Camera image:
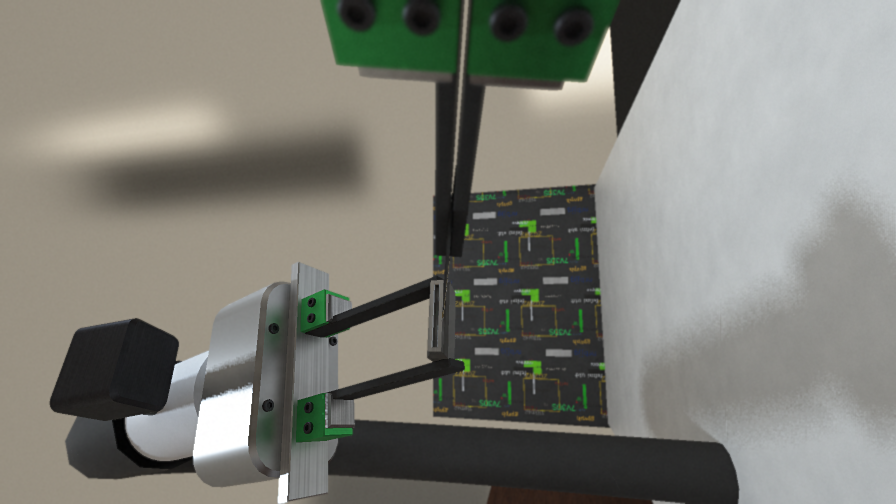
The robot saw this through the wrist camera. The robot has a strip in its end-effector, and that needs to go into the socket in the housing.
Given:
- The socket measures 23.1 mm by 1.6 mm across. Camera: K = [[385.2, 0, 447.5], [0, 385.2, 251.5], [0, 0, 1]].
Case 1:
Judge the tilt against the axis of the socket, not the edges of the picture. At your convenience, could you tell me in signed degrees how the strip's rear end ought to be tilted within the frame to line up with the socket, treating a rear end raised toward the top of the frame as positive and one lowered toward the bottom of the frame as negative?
-5°
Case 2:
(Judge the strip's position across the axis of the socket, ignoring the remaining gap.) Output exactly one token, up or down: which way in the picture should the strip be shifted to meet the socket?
down
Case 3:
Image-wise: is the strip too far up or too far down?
Too far up
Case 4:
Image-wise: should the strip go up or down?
Down
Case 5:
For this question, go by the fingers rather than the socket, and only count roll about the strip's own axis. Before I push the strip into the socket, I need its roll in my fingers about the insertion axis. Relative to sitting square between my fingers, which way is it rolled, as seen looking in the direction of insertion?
Clockwise
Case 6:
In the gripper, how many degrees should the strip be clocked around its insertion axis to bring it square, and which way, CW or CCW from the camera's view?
2° CCW
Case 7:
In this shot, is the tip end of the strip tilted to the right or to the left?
It's tilted to the left.
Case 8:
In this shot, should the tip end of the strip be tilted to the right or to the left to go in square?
It should be tilted to the right.
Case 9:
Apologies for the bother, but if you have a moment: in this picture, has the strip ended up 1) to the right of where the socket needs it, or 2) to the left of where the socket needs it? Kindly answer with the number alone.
1
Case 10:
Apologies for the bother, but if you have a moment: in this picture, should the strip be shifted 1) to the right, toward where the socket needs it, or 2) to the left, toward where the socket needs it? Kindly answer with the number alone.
2
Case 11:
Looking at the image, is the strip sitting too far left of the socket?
No
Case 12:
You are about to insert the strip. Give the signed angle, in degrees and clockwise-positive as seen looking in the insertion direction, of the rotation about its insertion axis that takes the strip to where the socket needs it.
-4°
